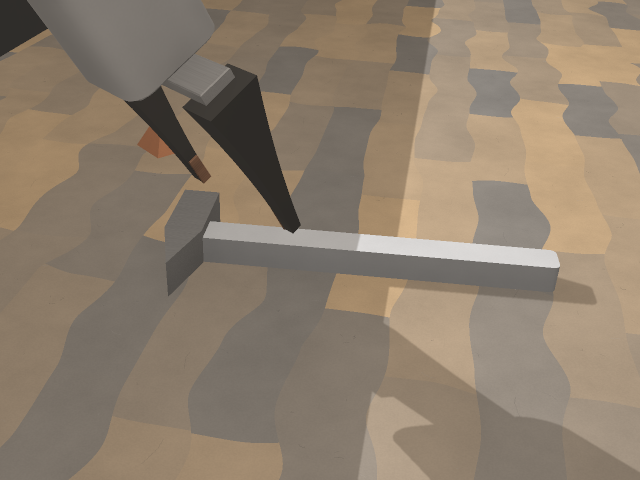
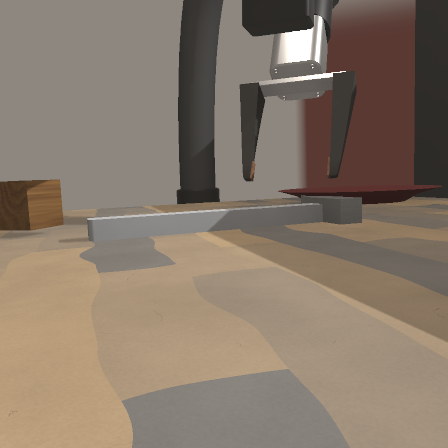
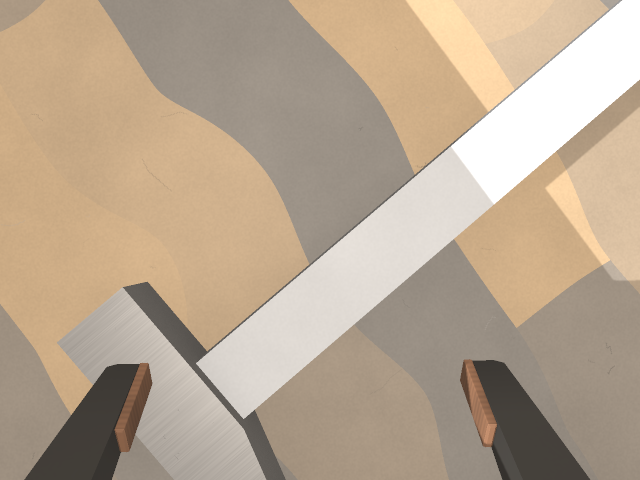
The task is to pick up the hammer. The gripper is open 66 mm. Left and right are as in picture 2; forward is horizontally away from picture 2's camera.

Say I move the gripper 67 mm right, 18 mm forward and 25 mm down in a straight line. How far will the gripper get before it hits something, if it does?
About 55 mm
